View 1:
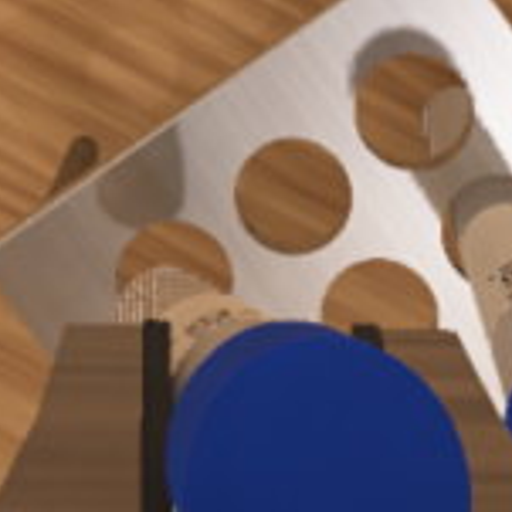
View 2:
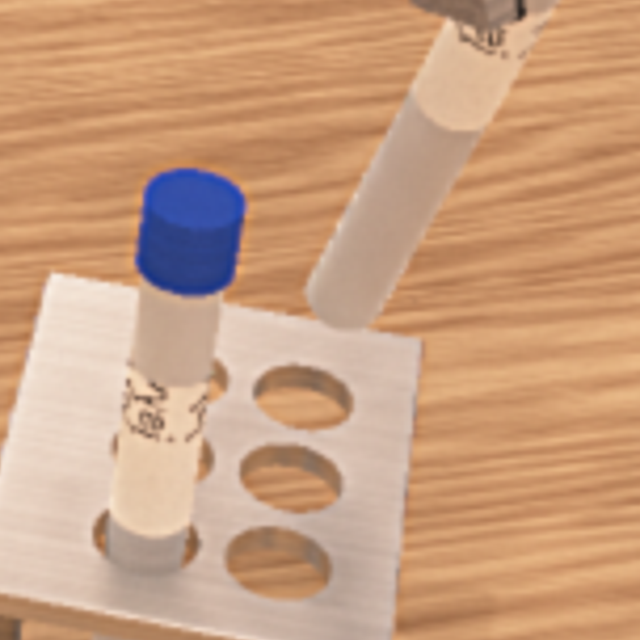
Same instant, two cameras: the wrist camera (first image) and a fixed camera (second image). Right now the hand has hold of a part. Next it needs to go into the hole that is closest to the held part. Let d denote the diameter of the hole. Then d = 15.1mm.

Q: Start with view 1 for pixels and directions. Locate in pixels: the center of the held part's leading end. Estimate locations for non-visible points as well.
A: (164, 318)
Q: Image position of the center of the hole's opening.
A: (174, 279)
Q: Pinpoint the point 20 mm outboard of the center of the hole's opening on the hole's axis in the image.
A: (161, 350)
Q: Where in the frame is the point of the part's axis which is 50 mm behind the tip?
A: (207, 365)
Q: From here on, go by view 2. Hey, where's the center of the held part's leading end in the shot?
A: (341, 301)
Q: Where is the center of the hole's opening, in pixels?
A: (303, 397)
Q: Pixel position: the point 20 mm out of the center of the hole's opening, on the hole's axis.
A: (321, 291)
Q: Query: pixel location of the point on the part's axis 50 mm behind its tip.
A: (448, 108)
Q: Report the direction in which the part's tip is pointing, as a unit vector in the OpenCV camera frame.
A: [-0.17, 0.61, 0.78]
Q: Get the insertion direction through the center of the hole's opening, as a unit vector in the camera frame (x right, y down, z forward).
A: [-0.06, 0.85, 0.52]
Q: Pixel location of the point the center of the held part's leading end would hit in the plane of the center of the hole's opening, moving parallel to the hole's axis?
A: (321, 412)
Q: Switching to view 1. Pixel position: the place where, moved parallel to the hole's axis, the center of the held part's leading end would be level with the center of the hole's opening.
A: (177, 248)
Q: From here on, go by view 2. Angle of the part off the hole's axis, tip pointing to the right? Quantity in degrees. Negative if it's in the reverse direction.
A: -11
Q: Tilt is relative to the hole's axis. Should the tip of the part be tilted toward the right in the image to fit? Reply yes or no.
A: yes
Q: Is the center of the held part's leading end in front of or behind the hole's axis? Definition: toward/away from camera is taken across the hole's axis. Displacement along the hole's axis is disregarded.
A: in front
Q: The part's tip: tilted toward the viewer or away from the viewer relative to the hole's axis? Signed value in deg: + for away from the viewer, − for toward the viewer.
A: 18
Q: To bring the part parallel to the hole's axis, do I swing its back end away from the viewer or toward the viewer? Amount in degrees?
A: away, 18°
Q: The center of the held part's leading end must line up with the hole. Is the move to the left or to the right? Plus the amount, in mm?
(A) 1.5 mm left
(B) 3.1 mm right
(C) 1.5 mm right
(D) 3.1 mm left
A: D
